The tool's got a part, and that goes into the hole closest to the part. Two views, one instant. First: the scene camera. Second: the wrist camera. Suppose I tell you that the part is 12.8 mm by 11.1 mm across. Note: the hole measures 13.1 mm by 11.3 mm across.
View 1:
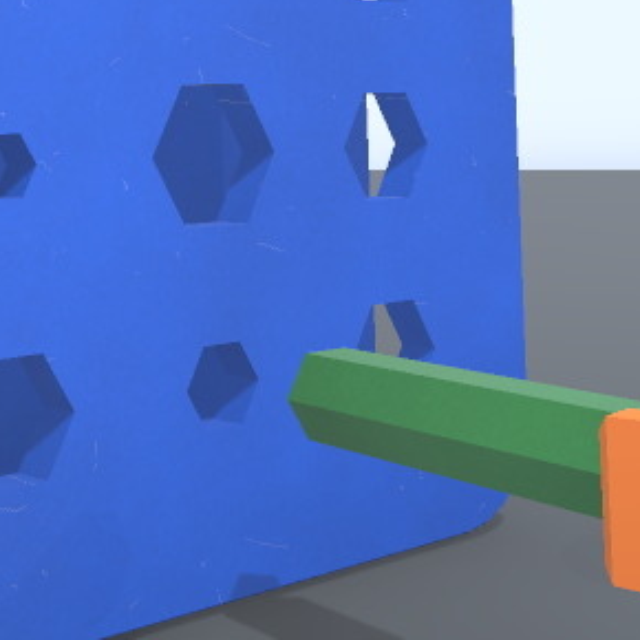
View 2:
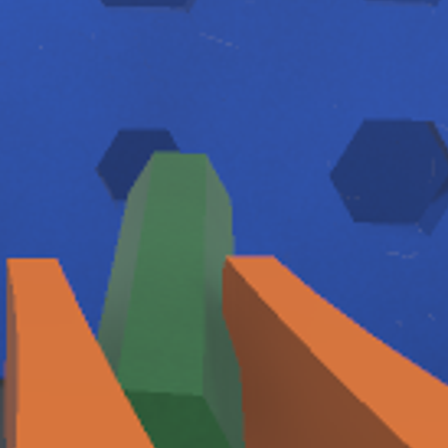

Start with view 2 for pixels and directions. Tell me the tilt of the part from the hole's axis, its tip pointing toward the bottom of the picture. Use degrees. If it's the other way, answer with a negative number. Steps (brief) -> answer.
Tip at (179, 196)
50 mm back along its center line: (168, 327)
If it were straight, that would be at (237, 327)
The difference has a component of 2.0 px toward the bottom of the picture
At about 10.68 px/mm, that's 2.0 / 10.68 = 0.2 mm
Its back end leans asin(0.2 / 50) = 0° that way
=> 0
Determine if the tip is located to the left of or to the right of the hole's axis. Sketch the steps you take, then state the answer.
Tip at (179, 196), hole at (143, 170)
Gap along the axis ≈ 16.3 mm
Pushed straight in, it lands at (166, 167)
Its miss has a component of 23.2 px to the right
Scale that way ≈ 7.37 px/mm
Offset = 23.2 / 7.37 = 3.1 mm
=> Right
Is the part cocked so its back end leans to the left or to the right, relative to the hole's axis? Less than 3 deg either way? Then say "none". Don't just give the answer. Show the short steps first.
Tip at (179, 196)
50 mm back along its center line: (168, 327)
If it were straight, that would be at (237, 327)
The difference has a component of 67.9 px to the left
At about 10.82 px/mm, that's 67.9 / 10.82 = 6.3 mm
Its back end leans asin(6.3 / 50) = 7° that way, so its tip points to the right
=> Left
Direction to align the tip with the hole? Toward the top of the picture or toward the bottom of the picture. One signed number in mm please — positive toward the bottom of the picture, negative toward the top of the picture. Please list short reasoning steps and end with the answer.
Tip at (179, 196), hole at (143, 170)
Gap along the axis ≈ 16.3 mm
Pushed straight in, it lands at (166, 167)
Its miss has a component of 3.2 px toward the top of the picture
Scale that way ≈ 7.3 px/mm
Offset = 3.2 / 7.3 = 0.4 mm
=> +0.4
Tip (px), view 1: (326, 393)
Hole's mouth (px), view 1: (223, 385)
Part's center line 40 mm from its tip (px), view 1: (566, 447)
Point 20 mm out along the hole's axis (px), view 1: (331, 404)
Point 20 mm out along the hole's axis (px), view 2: (156, 207)
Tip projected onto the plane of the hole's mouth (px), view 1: (240, 379)
